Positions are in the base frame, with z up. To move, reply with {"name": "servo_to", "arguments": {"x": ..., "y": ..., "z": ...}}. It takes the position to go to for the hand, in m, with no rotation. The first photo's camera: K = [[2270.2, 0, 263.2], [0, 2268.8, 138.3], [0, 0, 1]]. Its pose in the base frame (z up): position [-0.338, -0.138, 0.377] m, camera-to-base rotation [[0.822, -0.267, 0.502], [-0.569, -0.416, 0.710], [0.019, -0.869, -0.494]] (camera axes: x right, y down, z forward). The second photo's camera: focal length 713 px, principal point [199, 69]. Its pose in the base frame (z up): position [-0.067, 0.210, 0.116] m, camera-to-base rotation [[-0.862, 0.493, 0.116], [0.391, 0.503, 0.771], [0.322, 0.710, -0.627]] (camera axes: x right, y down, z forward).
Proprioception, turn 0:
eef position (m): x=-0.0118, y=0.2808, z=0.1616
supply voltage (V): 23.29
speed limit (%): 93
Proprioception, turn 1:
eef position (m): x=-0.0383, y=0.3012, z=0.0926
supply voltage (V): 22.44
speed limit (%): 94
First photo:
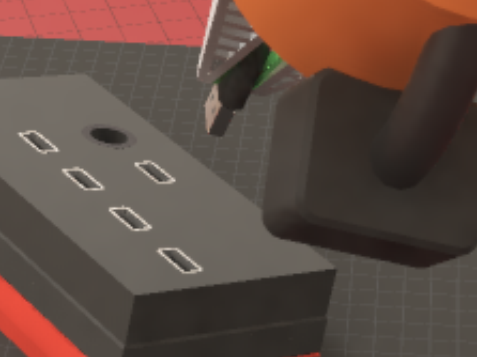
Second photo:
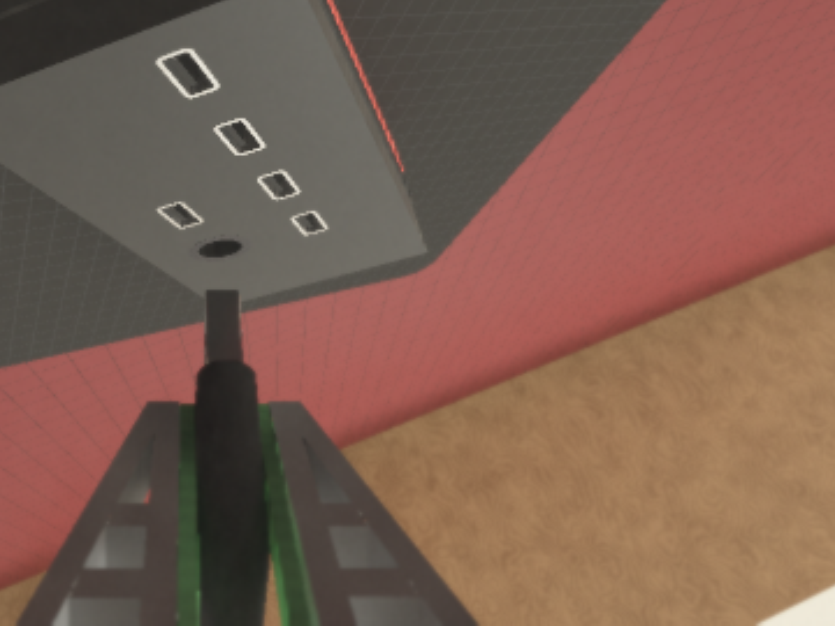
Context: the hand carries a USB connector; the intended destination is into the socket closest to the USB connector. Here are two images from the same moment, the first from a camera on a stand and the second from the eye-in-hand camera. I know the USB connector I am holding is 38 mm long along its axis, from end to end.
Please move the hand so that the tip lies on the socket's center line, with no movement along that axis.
{"name": "servo_to", "arguments": {"x": -0.0380, "y": 0.3036, "z": 0.0925}}
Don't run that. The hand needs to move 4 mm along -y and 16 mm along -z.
{"name": "servo_to", "arguments": {"x": -0.0383, "y": 0.2972, "z": 0.0766}}
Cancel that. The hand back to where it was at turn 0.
{"name": "servo_to", "arguments": {"x": -0.0118, "y": 0.2808, "z": 0.1616}}
